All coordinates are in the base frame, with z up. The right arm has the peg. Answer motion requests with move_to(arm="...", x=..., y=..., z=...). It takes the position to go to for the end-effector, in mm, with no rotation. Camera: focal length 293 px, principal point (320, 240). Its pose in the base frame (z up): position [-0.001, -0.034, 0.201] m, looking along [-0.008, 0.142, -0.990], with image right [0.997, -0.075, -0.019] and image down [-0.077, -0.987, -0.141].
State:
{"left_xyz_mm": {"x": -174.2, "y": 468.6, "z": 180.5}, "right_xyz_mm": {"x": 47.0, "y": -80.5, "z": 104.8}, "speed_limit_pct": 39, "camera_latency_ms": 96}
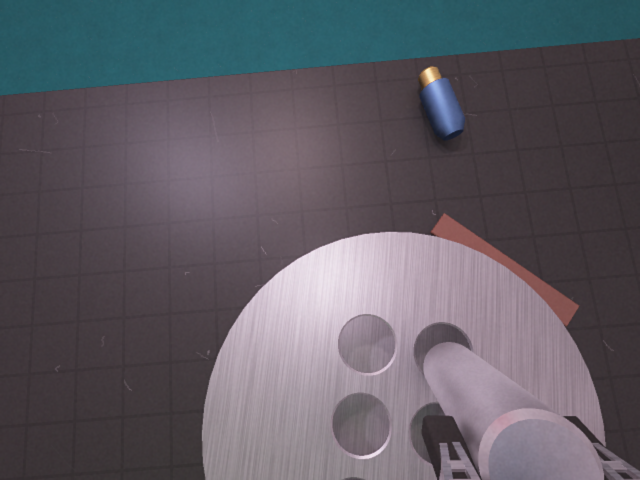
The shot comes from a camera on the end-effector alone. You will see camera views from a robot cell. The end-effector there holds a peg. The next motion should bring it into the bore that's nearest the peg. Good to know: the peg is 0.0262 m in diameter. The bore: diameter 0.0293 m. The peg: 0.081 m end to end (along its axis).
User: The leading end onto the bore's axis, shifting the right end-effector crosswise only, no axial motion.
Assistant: move_to(arm="right", x=47.4, y=-74.7, z=104.8)

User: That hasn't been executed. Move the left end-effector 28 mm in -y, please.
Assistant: move_to(arm="left", x=-174.2, y=440.6, z=180.5)
